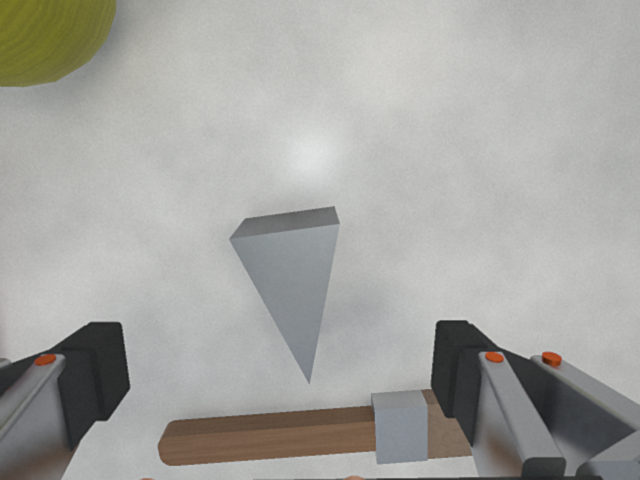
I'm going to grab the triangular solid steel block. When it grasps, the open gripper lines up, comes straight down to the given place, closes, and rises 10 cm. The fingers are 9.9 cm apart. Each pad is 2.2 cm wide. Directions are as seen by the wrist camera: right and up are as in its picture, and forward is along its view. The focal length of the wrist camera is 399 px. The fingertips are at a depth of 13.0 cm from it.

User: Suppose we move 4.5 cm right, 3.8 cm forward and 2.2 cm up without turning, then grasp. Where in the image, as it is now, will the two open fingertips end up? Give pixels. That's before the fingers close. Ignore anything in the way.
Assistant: (278, 276) and (512, 275)

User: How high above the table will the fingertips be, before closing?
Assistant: 2.2 cm

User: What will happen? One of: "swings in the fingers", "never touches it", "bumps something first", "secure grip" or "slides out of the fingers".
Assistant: bumps something first

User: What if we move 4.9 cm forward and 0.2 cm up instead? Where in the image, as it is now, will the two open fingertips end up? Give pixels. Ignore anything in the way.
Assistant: (180, 319) and (401, 319)

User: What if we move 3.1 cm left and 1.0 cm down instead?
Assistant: (31, 387) and (338, 385)
